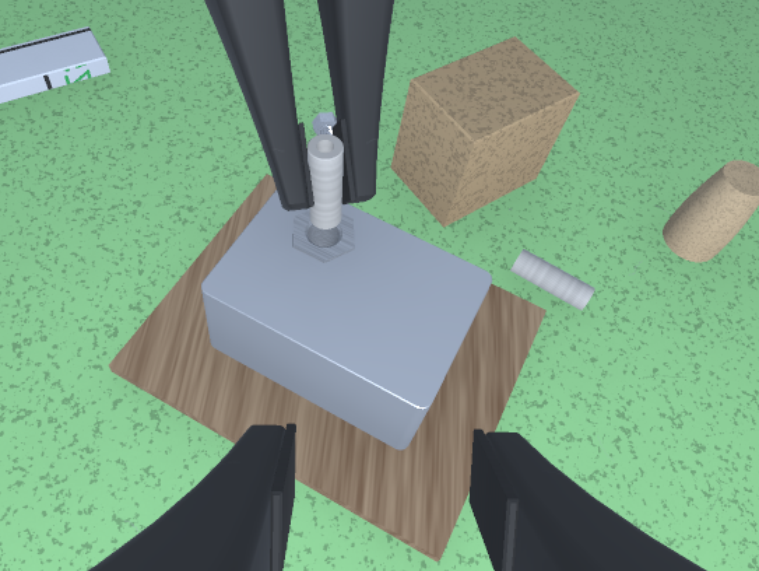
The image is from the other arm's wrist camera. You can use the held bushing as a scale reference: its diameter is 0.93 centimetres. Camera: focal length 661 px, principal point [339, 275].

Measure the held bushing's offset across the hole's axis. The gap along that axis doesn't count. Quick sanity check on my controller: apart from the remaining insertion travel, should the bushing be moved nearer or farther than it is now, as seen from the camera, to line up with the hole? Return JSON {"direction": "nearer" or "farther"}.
{"direction": "nearer"}
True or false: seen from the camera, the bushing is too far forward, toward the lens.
False
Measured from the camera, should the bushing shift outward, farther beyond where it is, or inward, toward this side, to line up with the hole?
Inward
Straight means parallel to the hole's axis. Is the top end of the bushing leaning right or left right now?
Left
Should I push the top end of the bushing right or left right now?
Right
